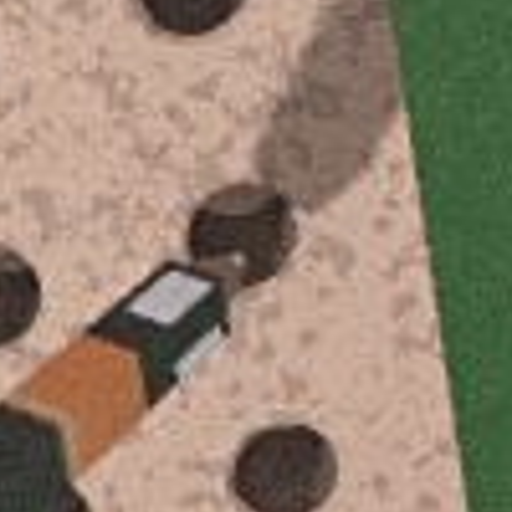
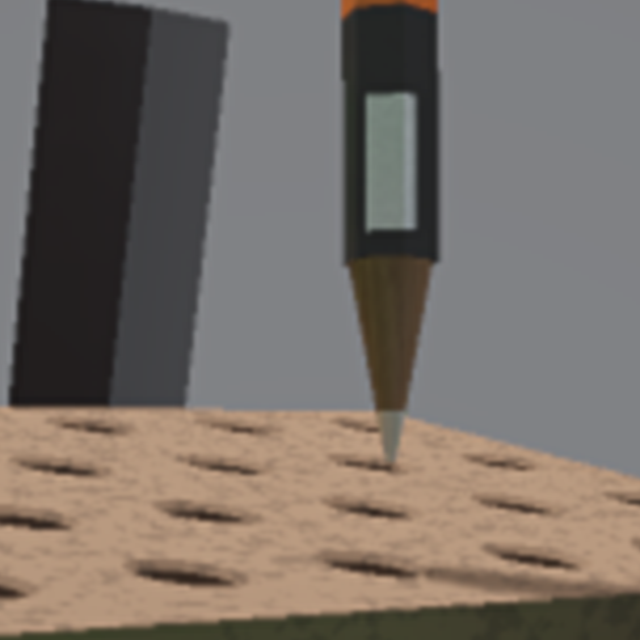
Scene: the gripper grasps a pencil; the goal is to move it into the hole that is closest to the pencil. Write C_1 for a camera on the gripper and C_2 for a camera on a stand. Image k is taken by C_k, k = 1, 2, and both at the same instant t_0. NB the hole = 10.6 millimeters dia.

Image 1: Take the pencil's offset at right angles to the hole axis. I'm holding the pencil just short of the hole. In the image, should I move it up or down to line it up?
down

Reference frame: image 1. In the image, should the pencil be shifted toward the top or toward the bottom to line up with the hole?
Toward the bottom

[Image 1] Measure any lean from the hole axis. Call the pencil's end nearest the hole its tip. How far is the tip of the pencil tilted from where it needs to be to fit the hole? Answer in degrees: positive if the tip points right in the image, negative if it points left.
+17°
